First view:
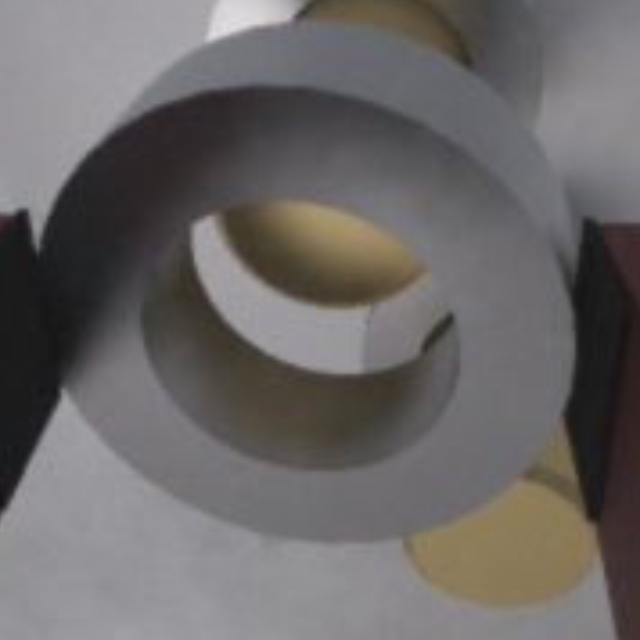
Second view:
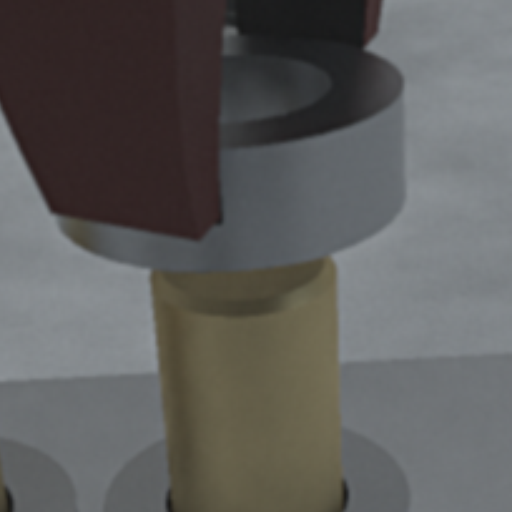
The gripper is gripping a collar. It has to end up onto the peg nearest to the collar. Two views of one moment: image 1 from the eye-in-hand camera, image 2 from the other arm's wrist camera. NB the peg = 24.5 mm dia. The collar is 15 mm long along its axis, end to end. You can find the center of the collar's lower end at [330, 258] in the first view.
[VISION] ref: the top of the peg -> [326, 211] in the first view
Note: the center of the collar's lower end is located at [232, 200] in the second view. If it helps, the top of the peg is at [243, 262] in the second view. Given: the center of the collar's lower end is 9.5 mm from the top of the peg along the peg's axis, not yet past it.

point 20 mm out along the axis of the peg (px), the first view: [288, 315]
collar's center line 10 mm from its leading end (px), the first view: [309, 317]
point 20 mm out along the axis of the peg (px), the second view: [234, 115]
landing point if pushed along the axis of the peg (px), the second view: [236, 268]
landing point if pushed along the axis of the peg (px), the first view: [345, 213]
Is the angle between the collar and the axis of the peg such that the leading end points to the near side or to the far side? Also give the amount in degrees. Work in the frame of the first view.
2° to the near side
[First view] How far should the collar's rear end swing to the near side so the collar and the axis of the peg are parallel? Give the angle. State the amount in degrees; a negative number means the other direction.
2
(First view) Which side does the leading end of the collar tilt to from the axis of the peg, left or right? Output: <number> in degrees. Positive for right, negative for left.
1
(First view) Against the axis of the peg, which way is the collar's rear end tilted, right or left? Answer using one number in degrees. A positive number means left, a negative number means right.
1
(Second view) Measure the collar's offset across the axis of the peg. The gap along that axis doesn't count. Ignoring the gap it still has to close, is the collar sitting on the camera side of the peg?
Yes
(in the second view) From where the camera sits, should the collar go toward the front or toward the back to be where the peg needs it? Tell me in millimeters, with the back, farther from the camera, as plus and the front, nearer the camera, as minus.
+2 mm
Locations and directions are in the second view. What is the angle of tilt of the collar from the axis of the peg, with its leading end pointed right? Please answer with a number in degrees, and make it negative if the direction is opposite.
1
